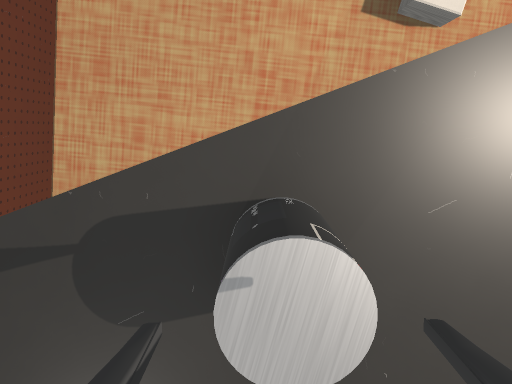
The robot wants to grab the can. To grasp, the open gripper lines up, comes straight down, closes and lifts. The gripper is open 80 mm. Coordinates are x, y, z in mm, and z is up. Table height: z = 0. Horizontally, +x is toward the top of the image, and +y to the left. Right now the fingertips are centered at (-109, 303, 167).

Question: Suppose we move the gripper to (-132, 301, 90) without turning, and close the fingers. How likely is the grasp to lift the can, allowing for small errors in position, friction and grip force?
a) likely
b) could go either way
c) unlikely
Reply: b
